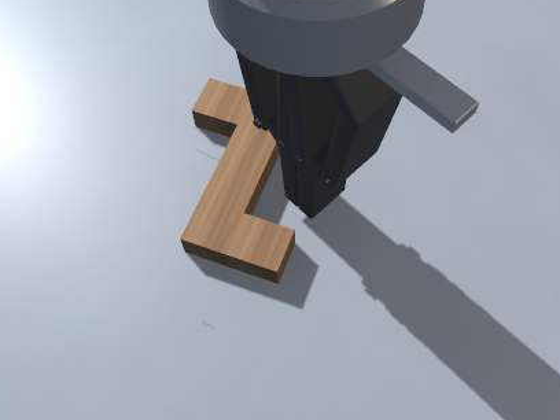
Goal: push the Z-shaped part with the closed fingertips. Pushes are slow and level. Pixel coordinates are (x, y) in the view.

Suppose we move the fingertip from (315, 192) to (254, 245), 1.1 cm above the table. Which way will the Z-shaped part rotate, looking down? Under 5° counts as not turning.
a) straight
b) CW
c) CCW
b
